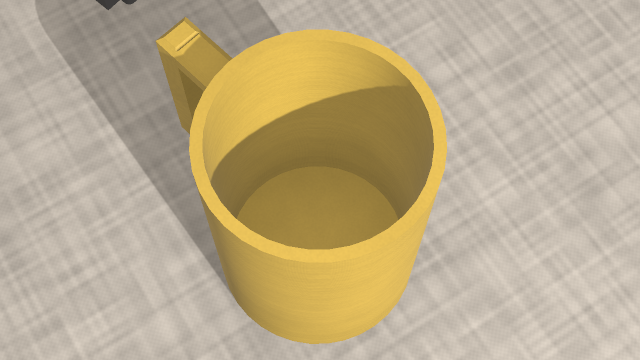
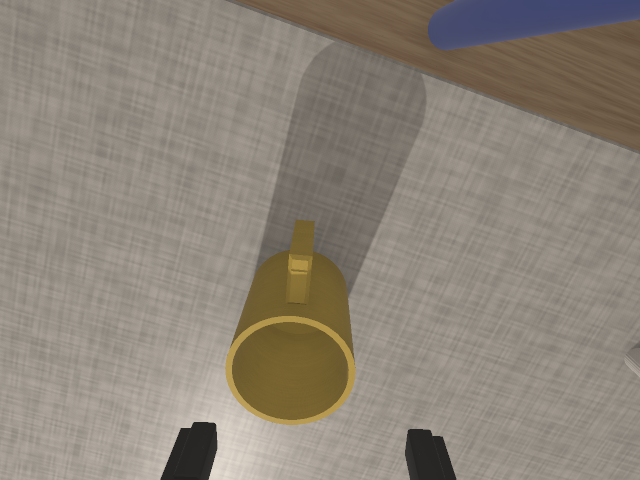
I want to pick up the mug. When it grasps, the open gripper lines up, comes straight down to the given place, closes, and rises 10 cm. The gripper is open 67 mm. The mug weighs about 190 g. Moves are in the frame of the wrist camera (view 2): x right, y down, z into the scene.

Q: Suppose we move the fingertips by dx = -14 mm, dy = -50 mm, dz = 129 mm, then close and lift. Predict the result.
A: It's held firmly, and lifts cleanly.
